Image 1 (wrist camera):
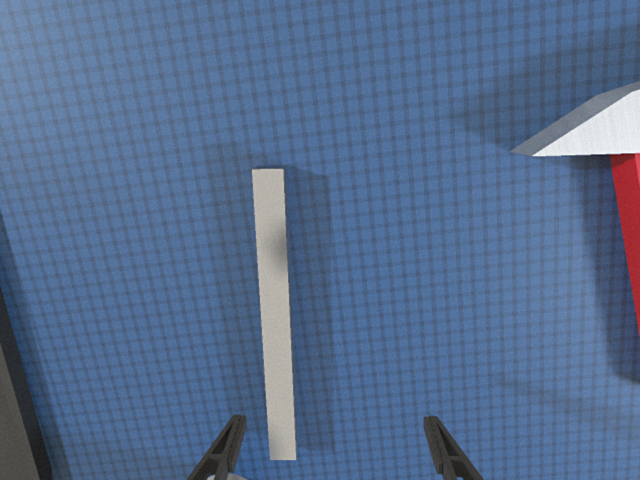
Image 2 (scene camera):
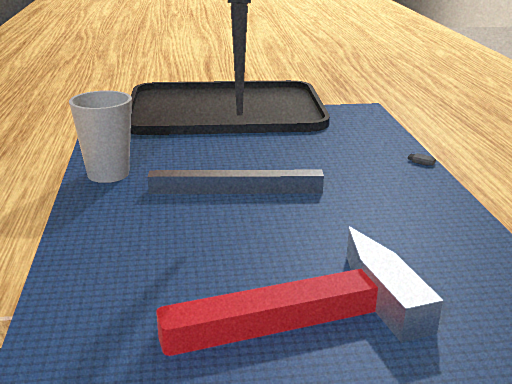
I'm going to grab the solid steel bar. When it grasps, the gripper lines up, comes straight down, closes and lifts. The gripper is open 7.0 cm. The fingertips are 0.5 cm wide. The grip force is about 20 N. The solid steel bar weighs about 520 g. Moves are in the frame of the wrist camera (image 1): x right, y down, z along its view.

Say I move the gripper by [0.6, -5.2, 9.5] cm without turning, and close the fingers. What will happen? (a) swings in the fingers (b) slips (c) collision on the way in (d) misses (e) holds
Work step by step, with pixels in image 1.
Open fingertips: [282, 272] and [397, 272]
Their height above the table: 0.6 cm
Way in: a finger hits the solid steel bar at [276, 284].
Answer: c
